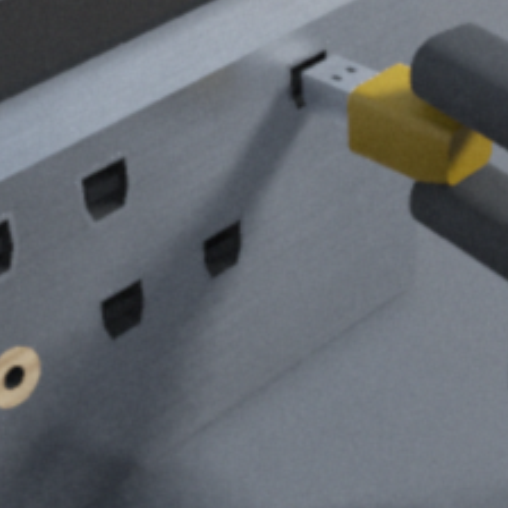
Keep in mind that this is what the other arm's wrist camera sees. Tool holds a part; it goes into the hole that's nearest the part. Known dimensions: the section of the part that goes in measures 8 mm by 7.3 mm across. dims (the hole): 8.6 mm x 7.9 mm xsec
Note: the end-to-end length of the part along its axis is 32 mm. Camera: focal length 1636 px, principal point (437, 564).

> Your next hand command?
It's lined up and straight, so guide it straight in.

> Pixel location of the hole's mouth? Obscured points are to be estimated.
(308, 81)

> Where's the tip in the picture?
(318, 83)

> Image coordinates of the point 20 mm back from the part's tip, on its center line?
(412, 123)

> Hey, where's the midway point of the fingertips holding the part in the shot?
(440, 122)

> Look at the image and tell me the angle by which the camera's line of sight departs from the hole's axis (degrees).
53

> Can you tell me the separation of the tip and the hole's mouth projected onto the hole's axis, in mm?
1.8

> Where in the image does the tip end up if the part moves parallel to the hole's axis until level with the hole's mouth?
(310, 80)

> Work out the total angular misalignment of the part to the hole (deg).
0
